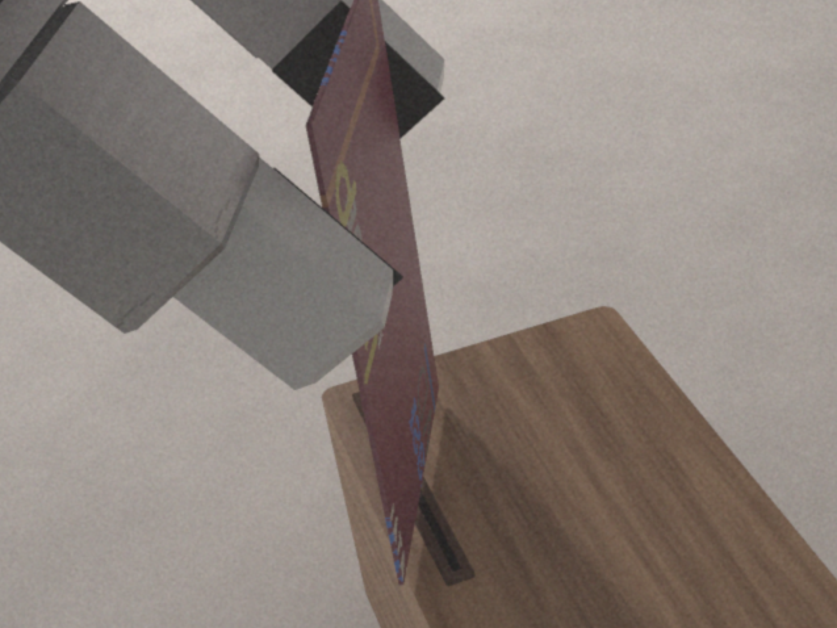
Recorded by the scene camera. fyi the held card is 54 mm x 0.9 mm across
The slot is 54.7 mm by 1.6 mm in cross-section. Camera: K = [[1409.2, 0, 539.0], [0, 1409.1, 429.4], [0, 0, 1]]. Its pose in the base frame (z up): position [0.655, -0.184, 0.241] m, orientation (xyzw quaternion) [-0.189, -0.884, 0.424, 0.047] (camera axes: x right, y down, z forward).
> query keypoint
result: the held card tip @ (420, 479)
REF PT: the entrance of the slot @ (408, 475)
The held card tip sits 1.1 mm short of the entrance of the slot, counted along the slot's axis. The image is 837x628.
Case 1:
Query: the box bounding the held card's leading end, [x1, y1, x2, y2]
[399, 392, 438, 579]

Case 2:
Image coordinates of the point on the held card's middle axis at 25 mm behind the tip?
(401, 370)

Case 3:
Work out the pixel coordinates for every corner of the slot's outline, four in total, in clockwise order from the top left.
(363, 397), (371, 394), (460, 565), (451, 568)

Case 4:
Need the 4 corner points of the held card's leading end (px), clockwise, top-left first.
(433, 392), (438, 392), (405, 579), (399, 579)

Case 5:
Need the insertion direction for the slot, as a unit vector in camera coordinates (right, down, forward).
[0.08, 0.77, 0.64]

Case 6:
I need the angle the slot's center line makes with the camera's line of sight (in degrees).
49

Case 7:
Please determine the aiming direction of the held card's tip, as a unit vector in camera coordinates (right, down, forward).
[0.08, 0.77, 0.64]

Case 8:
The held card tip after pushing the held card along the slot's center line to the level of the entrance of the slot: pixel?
(421, 483)

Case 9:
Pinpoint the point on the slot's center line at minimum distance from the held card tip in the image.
(407, 470)

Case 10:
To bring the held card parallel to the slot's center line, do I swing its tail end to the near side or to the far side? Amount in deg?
0°

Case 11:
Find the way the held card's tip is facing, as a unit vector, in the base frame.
[0.00, 0.00, -1.00]

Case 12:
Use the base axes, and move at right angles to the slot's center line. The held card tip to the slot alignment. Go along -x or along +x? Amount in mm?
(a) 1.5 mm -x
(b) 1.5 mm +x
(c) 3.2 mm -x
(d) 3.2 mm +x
b

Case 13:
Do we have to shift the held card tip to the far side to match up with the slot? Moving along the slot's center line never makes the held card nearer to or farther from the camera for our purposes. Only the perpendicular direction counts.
Yes

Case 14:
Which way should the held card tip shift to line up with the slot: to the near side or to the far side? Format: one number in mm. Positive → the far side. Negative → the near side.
3.1

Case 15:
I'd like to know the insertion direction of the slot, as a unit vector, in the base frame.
[0.00, 0.00, -1.00]

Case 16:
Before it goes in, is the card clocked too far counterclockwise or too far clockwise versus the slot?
clockwise

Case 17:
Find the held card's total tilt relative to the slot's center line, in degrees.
0
